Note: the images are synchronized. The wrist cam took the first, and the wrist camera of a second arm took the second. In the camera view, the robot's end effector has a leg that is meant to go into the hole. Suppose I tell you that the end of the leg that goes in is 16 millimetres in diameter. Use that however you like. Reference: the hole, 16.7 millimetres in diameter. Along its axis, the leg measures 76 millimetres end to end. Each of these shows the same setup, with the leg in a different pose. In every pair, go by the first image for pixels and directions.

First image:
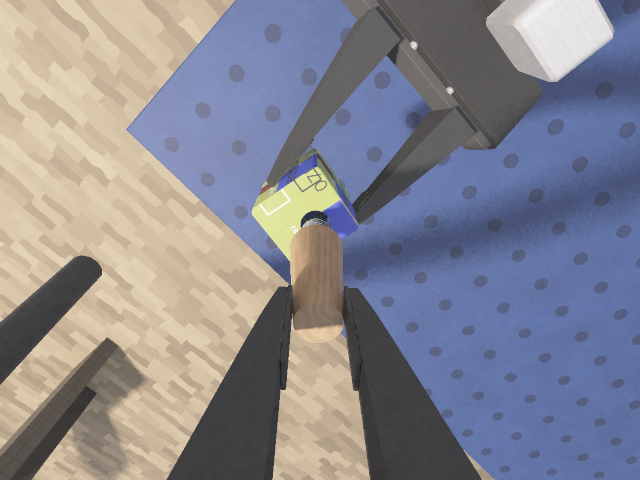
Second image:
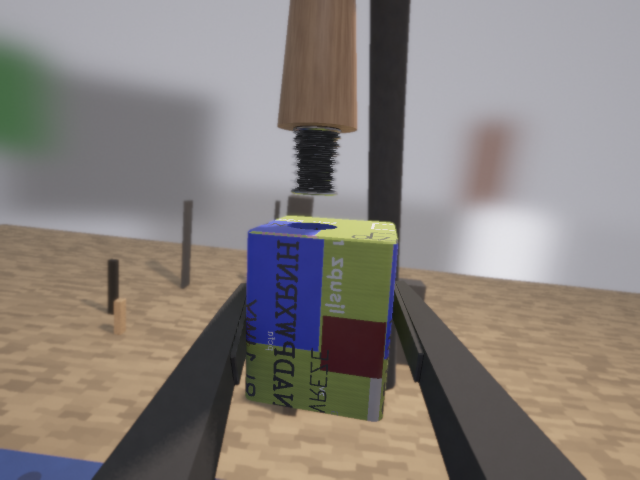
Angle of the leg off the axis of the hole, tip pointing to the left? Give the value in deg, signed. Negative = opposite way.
0.0
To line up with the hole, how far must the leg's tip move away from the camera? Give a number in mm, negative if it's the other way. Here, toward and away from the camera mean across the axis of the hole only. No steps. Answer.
0.2
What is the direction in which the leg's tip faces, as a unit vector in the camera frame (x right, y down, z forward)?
[0.00, -0.41, 0.91]
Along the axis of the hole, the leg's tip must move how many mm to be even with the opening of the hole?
10.4 mm

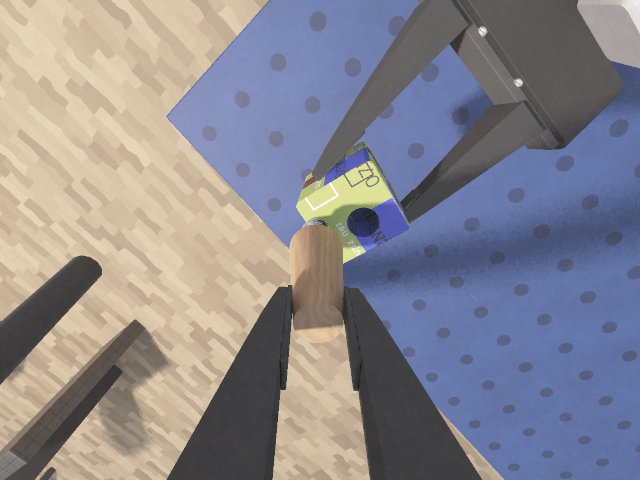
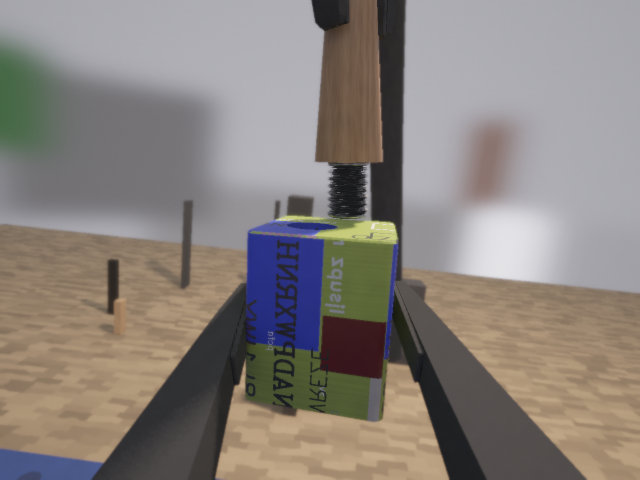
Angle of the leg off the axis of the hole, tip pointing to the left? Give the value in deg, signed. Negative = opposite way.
4.8
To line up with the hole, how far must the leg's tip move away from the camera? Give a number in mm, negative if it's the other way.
-5.2
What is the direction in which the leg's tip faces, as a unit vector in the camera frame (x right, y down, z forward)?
[0.00, -0.41, 0.91]
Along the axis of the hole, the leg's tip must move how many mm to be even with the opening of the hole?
1.7 mm

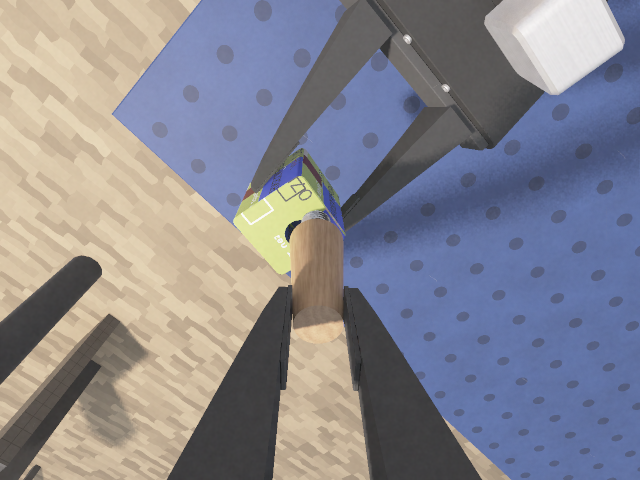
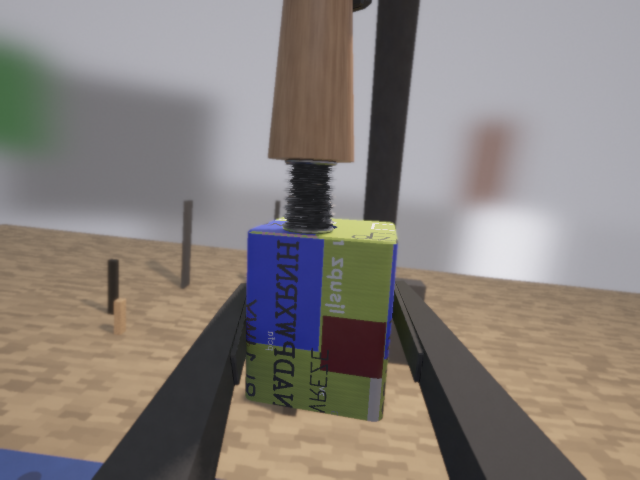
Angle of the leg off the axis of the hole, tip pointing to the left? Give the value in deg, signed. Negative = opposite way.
0.0
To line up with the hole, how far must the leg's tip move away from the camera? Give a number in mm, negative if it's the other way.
6.8
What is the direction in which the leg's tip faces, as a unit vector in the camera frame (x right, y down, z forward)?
[0.00, -0.48, 0.88]
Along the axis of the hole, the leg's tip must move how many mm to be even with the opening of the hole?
0.2 mm

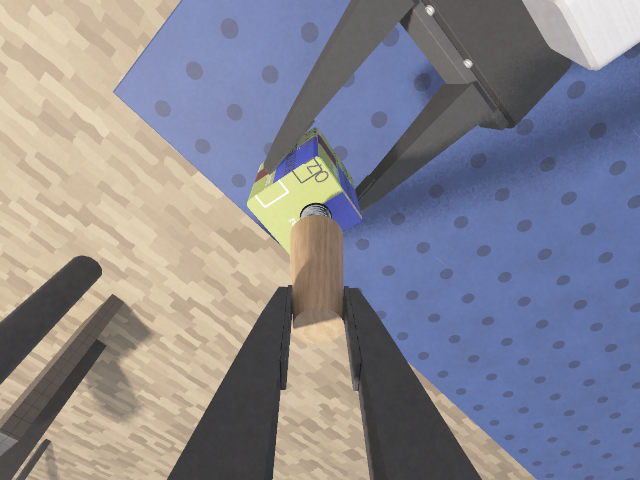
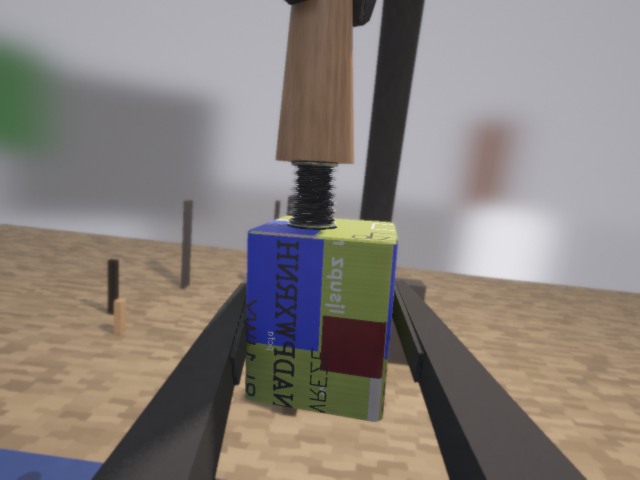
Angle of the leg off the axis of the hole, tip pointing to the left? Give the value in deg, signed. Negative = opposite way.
0.1
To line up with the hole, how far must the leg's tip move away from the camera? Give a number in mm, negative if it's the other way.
-0.1
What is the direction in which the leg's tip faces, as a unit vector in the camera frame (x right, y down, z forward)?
[0.00, -0.52, 0.85]
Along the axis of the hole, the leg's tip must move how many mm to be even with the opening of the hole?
0.2 mm

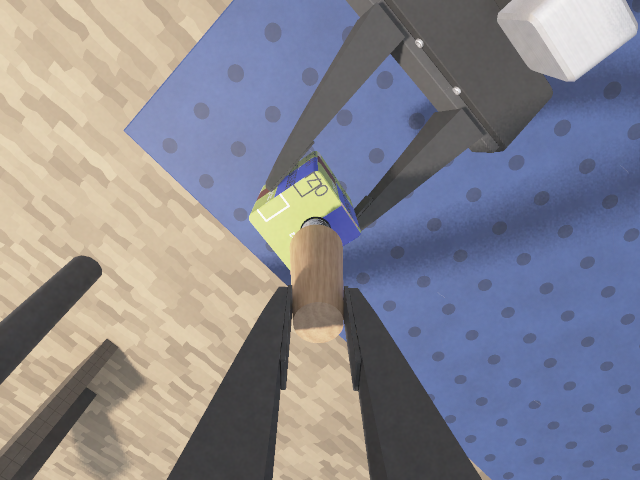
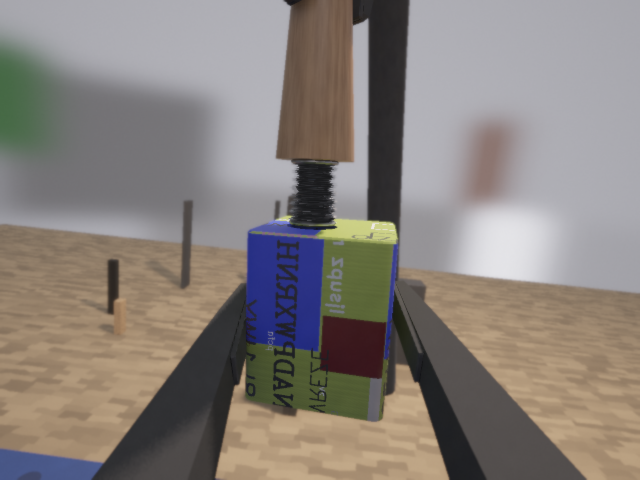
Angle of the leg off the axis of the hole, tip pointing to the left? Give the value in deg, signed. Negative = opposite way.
0.2
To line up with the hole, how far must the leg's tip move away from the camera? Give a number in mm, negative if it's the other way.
0.0
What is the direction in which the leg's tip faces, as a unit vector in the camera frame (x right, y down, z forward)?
[0.00, -0.41, 0.91]
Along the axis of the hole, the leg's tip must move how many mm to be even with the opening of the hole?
0.7 mm

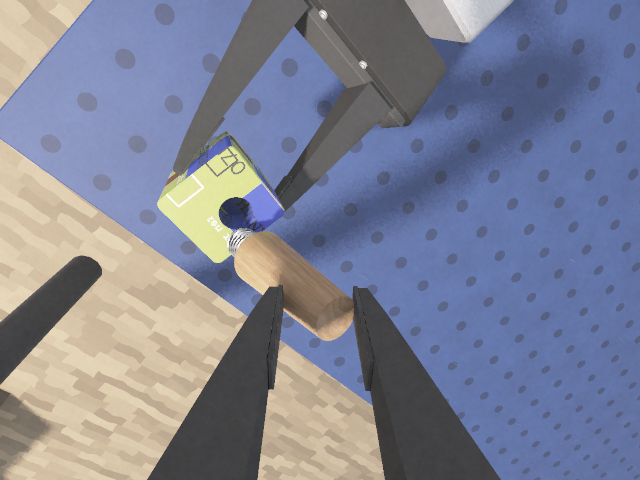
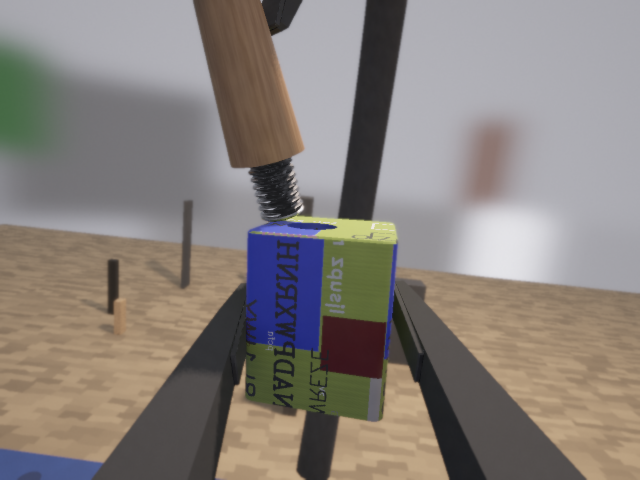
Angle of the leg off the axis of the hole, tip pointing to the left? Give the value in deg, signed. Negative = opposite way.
20.7
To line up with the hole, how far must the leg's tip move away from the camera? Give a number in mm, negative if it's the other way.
-14.2
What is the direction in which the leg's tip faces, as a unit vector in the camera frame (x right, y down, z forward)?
[-0.57, -0.33, 0.75]
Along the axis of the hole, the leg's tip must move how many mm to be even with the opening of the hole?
2.7 mm
